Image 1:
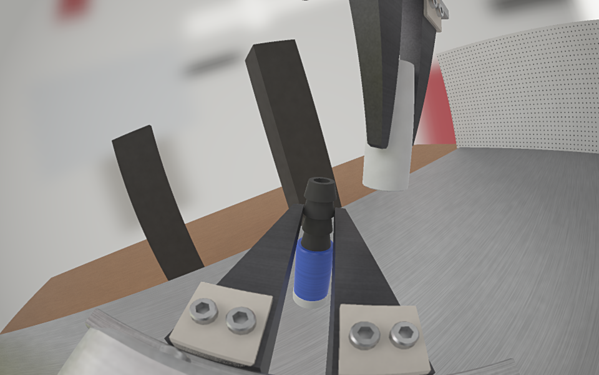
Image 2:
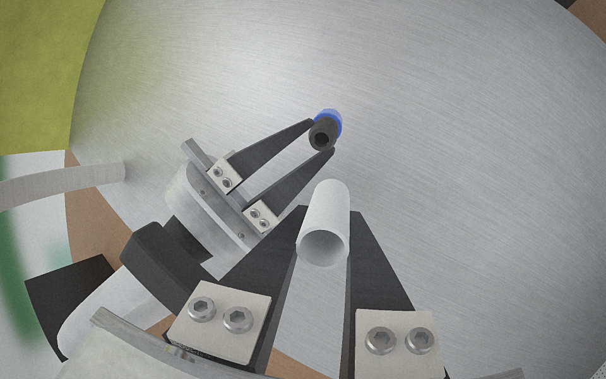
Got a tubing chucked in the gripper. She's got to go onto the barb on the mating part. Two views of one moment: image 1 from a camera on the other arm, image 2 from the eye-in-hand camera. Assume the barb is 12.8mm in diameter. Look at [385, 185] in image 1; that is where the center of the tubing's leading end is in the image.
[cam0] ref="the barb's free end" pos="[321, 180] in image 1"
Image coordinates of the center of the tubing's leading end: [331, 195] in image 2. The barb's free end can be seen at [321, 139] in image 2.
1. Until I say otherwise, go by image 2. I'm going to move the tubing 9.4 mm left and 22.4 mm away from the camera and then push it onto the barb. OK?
Not yet. That move goes the wrong way. Swing the tubing's rear end 3.2° away from the camera, pivoting on its leading end. Shift the tubing 9.4 mm left and 22.4 mm toward the camera. Then guide it straight on.
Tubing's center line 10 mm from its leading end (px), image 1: [387, 155]
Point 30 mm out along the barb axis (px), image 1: [328, 100]
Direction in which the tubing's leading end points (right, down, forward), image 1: [-0.01, 0.97, 0.26]
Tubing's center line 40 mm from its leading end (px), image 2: [322, 248]
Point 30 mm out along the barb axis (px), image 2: [311, 162]
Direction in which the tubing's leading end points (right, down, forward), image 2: [0.16, -0.36, 0.92]
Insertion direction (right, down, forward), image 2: [0.15, -0.41, 0.90]
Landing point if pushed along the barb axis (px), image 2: [332, 192]
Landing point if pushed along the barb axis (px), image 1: [383, 194]
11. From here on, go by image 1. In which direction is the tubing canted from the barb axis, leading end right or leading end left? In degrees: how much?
Right, 3.1°
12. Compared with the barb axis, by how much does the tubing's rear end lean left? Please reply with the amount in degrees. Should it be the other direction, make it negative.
3.1
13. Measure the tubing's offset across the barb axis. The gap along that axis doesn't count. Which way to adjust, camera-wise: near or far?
Far.
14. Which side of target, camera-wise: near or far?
Near.
